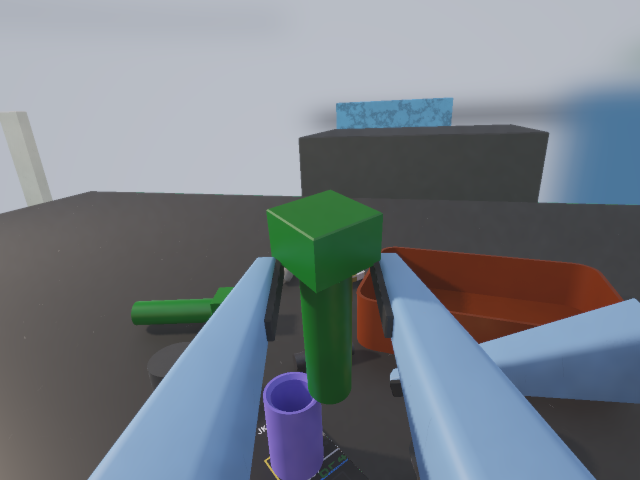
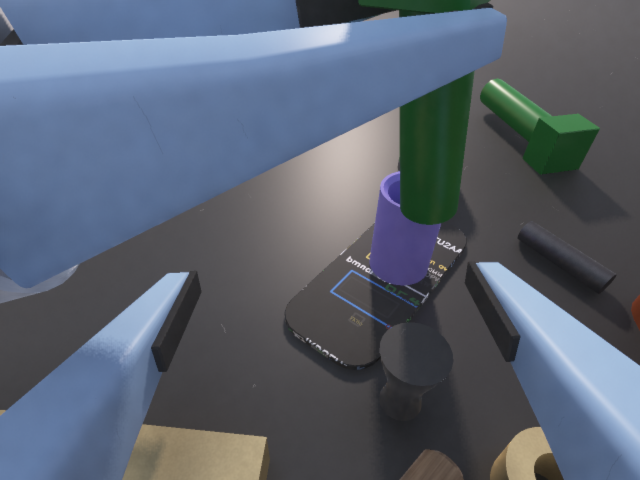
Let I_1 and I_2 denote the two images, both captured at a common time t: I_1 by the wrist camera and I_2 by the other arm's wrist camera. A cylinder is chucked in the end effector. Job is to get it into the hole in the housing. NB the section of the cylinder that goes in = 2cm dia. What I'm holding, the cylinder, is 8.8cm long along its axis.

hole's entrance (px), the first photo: (291, 391)
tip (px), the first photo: (329, 385)
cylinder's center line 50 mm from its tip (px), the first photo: (326, 298)
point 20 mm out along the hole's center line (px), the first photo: (289, 356)
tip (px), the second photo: (428, 205)
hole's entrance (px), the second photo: (414, 189)
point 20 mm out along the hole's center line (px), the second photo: (424, 144)
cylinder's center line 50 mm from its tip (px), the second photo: (436, 65)
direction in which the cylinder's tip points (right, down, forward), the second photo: [0.13, 0.69, 0.72]
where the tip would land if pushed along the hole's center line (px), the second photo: (425, 219)
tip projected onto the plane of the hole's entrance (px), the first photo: (330, 395)
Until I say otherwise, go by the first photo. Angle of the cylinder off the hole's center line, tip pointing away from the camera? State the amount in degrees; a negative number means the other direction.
10
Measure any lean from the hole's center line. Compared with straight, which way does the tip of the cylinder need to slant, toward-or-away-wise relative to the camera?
Toward the camera
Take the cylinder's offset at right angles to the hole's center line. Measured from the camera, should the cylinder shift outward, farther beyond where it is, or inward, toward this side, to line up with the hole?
Outward
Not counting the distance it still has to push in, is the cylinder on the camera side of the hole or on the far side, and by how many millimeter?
On the camera side, 4.7 mm.
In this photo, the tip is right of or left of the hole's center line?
right
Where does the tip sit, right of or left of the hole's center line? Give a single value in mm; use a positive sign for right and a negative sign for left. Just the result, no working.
17.7
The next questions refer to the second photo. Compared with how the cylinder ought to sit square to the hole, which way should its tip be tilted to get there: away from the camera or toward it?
Toward it
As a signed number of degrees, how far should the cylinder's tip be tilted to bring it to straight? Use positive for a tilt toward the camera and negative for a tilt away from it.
+5°
